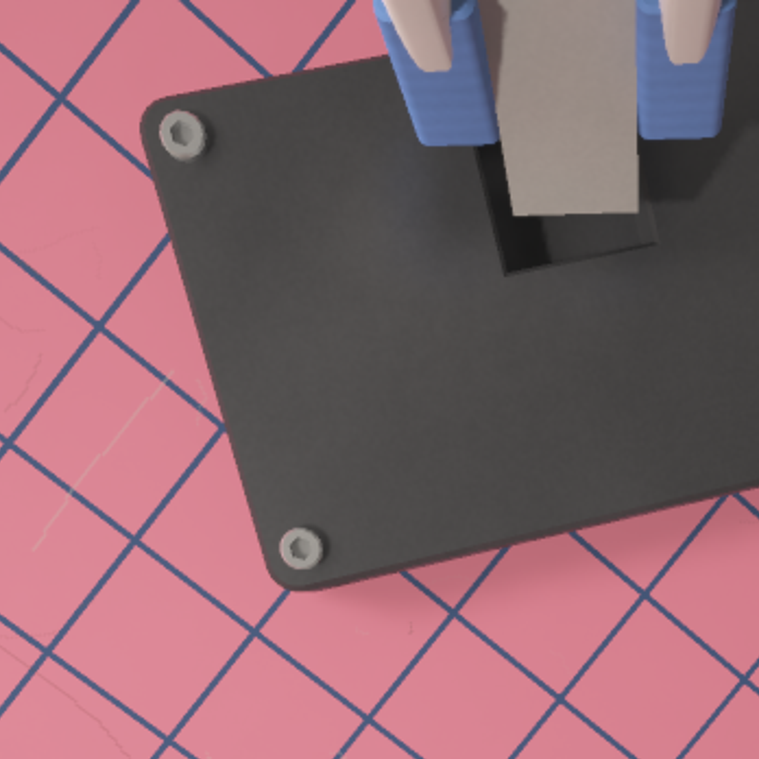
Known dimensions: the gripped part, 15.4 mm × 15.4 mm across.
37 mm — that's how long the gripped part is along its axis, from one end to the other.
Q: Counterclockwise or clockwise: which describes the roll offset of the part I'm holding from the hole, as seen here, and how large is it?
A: Clockwise, 13.4°.
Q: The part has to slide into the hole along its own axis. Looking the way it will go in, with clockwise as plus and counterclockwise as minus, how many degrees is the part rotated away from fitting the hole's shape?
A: +13.4°
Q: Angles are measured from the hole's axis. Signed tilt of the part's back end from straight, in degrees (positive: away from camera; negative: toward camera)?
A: +20.3°
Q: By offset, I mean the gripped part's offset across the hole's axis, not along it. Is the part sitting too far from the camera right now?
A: No
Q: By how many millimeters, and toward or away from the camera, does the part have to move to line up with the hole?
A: 0.8 mm away from the camera.
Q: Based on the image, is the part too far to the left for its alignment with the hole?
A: No
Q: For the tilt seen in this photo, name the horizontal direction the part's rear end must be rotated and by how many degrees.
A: Right, 12.7°
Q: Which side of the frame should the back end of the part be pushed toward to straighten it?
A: Right
